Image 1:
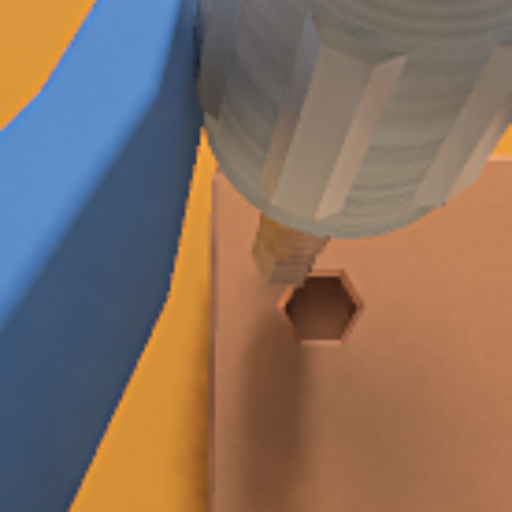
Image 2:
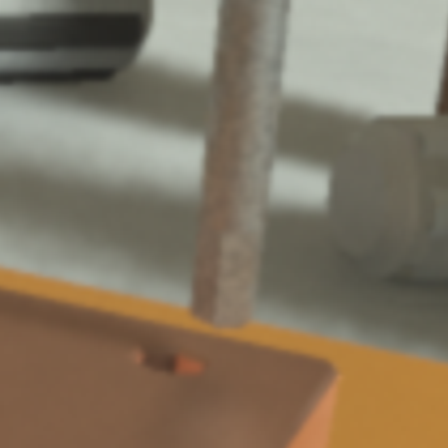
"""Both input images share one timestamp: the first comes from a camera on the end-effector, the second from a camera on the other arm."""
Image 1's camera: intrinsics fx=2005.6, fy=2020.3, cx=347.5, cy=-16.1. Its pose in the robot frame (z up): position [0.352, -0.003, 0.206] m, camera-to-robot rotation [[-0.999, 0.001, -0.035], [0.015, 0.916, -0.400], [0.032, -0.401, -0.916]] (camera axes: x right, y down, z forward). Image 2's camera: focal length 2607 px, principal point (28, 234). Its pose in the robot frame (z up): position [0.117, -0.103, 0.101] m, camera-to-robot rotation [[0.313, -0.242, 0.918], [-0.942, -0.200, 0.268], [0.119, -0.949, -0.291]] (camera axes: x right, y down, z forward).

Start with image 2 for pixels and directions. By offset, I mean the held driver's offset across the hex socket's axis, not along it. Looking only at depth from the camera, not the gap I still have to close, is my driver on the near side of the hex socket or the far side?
It's on the far side.

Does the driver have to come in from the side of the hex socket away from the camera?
Yes

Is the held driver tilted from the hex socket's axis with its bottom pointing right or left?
Right

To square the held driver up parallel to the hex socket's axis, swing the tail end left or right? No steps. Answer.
Right

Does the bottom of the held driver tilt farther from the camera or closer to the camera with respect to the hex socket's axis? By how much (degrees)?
5 degrees farther

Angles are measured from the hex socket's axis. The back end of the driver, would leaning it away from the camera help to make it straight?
Yes

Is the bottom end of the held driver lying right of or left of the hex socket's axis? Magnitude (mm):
4.4 mm right

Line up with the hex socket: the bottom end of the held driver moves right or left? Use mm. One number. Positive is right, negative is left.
-4.4
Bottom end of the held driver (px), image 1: (284, 256)
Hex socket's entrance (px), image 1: (320, 306)
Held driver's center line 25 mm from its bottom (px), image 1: (313, 178)
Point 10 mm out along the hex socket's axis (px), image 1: (322, 278)
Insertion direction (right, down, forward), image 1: [-0.03, 0.40, 0.92]
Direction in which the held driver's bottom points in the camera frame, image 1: [-0.12, 0.38, 0.92]
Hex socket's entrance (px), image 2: (168, 358)
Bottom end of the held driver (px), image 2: (221, 317)
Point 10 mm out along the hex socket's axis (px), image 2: (183, 259)
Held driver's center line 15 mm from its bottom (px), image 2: (237, 171)
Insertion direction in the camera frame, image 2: [-0.12, 0.95, 0.29]
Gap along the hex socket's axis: 4.0 mm
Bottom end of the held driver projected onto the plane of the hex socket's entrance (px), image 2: (215, 356)
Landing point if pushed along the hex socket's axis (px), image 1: (284, 267)

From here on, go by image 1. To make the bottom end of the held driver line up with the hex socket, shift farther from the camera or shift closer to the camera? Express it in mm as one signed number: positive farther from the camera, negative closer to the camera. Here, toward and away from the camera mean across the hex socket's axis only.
-3.6

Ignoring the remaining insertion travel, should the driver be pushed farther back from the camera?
No.
